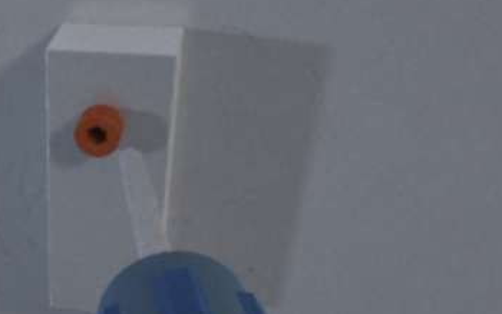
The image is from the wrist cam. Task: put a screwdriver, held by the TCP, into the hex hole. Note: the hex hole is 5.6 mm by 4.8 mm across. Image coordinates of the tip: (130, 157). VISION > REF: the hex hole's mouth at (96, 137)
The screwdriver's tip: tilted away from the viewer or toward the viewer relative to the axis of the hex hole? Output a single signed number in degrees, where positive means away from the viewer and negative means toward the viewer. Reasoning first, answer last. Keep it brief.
Tip at (130, 157)
50 mm back along its center line: (156, 260)
If it were straight, that would be at (86, 301)
The difference has a component of 56.1 px toward the viewer
At about 5.31 px/mm, that's 56.1 / 5.31 = 10.6 mm
Its tail end leans asin(10.6 / 50) = 12° that way, so its tip points away from the viewer
Answer: 12
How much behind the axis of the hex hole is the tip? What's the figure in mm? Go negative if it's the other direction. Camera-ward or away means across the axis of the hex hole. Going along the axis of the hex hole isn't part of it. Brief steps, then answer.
Tip at (130, 157), hex hole at (96, 137)
Gap along the axis ≈ 30.4 mm
Pushed straight in, it lands at (147, 99)
Its miss has a component of 52.0 px toward the viewer
Scale that way ≈ 3.86 px/mm
Offset = 52.0 / 3.86 = 13.5 mm
Answer: -13.5
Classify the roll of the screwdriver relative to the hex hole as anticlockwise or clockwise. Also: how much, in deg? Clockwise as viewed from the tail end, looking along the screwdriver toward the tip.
0°
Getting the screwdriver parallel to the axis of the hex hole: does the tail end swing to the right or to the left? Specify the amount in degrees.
9° left
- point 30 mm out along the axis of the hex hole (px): (73, 196)
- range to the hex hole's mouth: 19.9 cm
